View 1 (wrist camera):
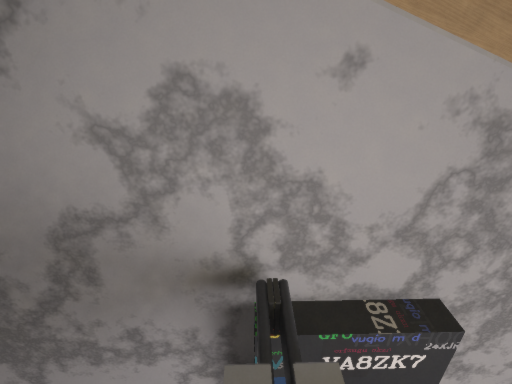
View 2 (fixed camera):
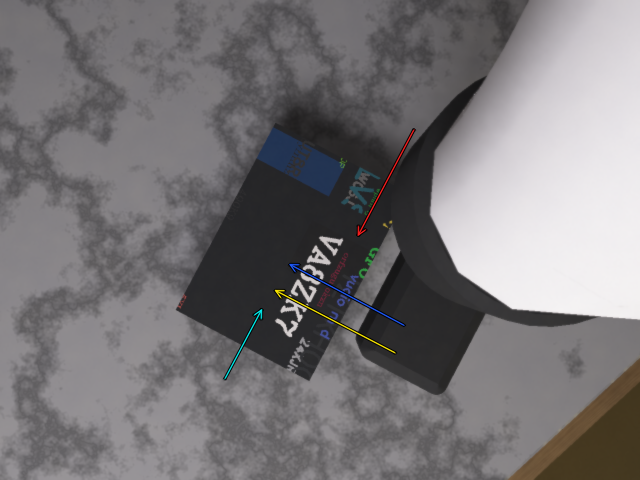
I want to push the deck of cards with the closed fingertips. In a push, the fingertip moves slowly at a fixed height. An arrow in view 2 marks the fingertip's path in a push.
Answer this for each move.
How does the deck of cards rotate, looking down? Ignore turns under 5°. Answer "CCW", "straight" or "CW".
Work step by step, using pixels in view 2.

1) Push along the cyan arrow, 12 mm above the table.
Center of mass: (293, 251)
Path: (224, 378) to (261, 309)
The line of the push goes through the center of mass.
That leaves almost no lever to turn it.
Answer: straight
